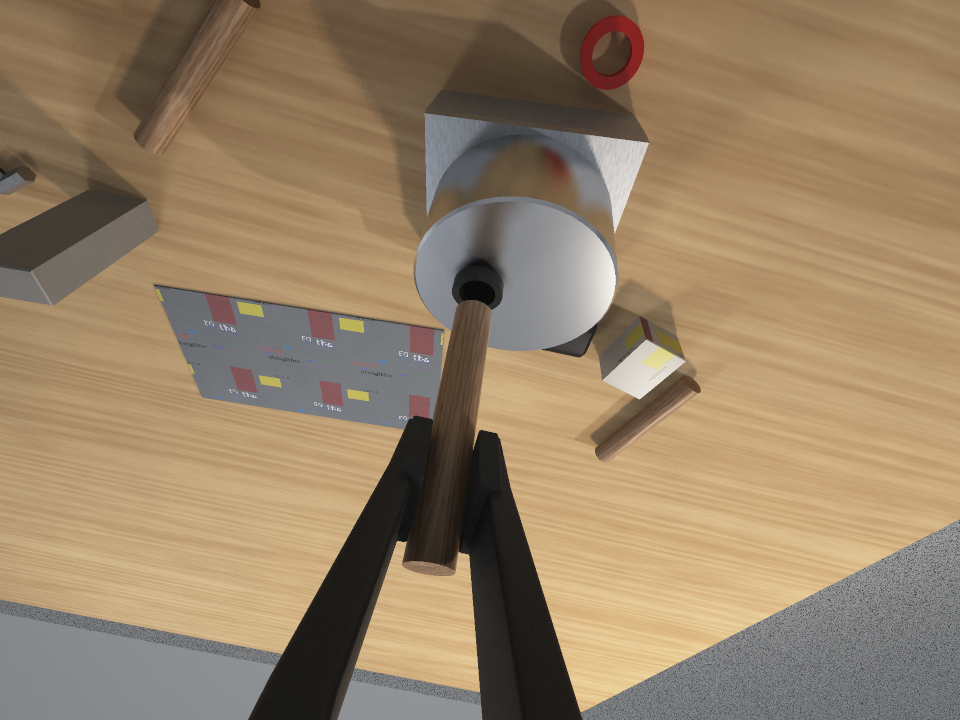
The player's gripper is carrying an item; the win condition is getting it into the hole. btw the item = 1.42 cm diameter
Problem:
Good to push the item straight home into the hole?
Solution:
Yes. It's lined up and straight, so guide it straight in.
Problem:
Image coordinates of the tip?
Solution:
(473, 313)
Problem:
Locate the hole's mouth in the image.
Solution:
(477, 294)
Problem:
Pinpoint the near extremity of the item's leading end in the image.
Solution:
(476, 300)
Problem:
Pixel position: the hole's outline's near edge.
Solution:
(479, 280)
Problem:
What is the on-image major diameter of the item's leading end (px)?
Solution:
37 px
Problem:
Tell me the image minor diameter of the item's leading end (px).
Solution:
25 px
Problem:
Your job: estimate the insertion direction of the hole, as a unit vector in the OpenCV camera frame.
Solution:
[0.12, -0.78, 0.61]
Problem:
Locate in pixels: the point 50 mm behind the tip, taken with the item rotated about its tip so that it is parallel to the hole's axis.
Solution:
(453, 426)
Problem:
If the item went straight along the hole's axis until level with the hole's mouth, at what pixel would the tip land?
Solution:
(477, 293)
